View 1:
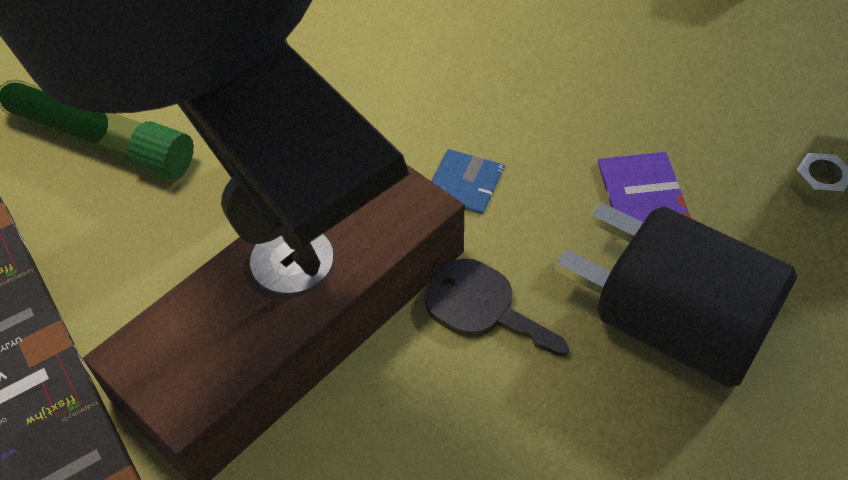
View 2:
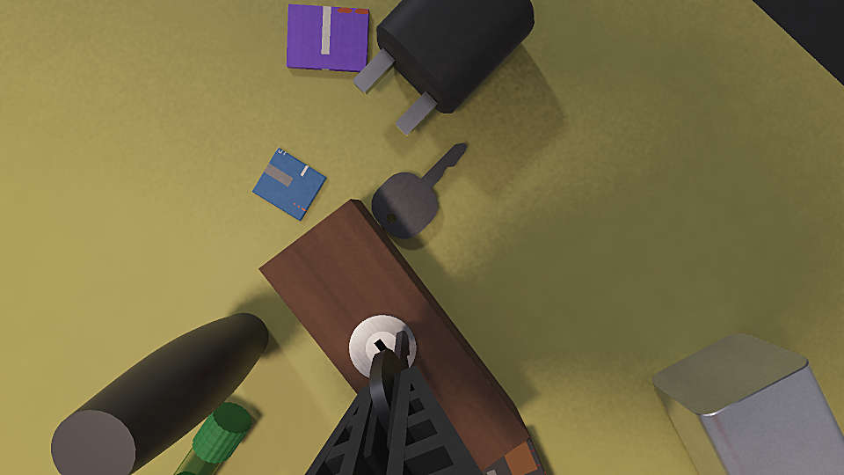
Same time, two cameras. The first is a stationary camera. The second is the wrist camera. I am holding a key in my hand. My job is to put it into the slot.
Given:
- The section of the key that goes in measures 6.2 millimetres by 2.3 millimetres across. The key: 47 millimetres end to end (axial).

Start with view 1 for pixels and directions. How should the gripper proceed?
Swing the key's back end 10° right, pivoting on its tip. Twist it 11° counterclockwise, as seen from its back end. Shift the key 4.9 mm left and 8.1 mm away from the camera. Then slide it straight in.
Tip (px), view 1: (312, 272)
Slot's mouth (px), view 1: (291, 257)
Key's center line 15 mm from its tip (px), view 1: (296, 242)
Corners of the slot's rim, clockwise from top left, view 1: (279, 262), (297, 248), (303, 253), (286, 267)
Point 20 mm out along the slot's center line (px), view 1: (281, 214)
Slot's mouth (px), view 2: (382, 348)
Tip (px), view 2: (403, 334)
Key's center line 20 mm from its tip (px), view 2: (401, 367)
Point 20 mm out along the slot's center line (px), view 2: (377, 372)
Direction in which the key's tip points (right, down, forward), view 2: [0.00, -0.24, 0.97]
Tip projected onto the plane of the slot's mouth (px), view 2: (404, 332)
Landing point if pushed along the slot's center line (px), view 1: (313, 276)
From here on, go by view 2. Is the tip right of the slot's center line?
Yes
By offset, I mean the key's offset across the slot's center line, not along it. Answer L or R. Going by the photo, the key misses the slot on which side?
R
